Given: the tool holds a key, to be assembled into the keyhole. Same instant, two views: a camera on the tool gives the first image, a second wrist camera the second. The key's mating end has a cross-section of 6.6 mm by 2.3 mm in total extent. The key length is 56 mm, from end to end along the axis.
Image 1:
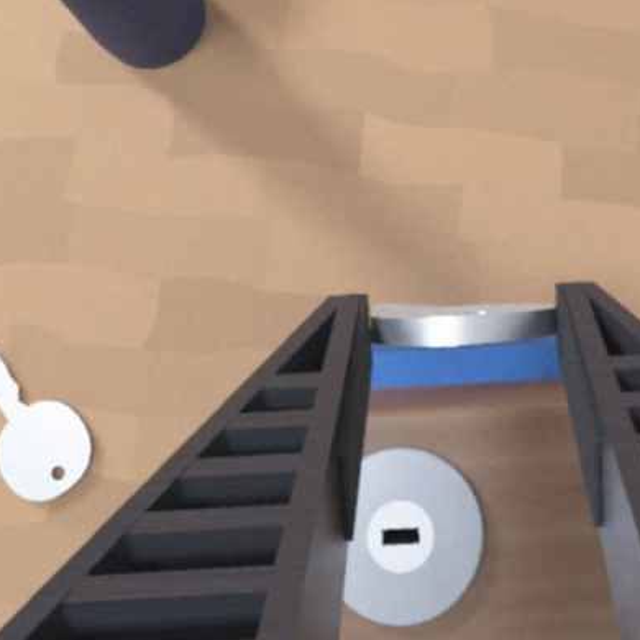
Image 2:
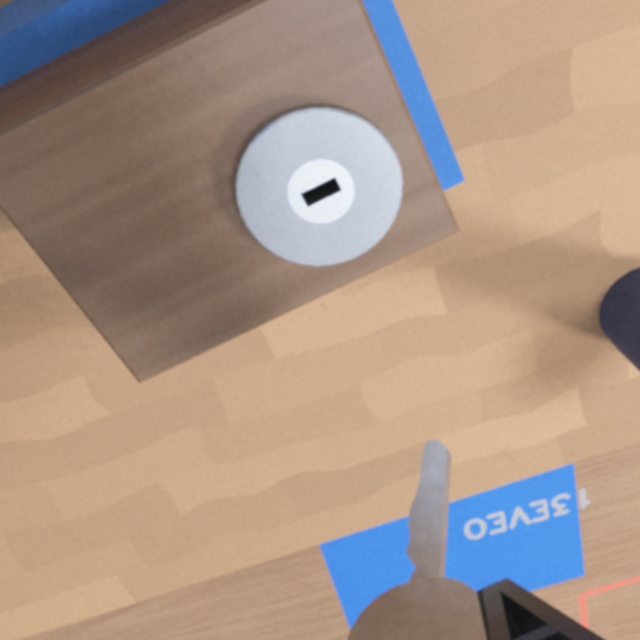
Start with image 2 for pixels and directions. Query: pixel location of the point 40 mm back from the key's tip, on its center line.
(420, 625)
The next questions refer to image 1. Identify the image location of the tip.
(387, 310)
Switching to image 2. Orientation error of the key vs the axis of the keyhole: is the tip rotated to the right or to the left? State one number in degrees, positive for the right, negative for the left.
+17
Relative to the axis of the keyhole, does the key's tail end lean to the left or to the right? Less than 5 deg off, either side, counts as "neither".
left
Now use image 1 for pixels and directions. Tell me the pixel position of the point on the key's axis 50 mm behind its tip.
(476, 325)
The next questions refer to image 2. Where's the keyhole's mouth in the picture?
(321, 192)
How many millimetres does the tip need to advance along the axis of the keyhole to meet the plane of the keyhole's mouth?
29 mm
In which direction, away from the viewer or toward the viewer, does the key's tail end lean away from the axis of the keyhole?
away
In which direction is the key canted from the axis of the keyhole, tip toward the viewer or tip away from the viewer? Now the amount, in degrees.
toward, 3 deg
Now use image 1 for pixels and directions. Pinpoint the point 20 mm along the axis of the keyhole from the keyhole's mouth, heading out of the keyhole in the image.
(394, 568)
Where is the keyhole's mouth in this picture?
(400, 536)
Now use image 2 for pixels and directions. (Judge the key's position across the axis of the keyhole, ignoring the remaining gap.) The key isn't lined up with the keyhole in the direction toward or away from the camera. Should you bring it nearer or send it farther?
Nearer
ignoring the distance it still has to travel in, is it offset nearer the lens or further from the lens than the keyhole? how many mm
further from the lens, 43 mm
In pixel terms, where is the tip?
(433, 443)
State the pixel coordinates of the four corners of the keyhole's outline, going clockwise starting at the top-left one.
(300, 193), (335, 176), (342, 190), (307, 207)
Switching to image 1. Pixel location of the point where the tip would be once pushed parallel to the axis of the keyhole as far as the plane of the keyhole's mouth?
(397, 301)
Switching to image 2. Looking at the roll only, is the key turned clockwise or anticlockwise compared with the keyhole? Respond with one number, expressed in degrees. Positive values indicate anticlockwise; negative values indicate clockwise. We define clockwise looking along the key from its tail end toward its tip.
0
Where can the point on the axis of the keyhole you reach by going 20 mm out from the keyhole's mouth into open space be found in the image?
(334, 237)
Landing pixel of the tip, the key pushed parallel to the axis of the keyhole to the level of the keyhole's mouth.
(404, 361)
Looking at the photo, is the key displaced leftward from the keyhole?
No
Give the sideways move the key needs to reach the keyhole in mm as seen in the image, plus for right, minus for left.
-5 mm
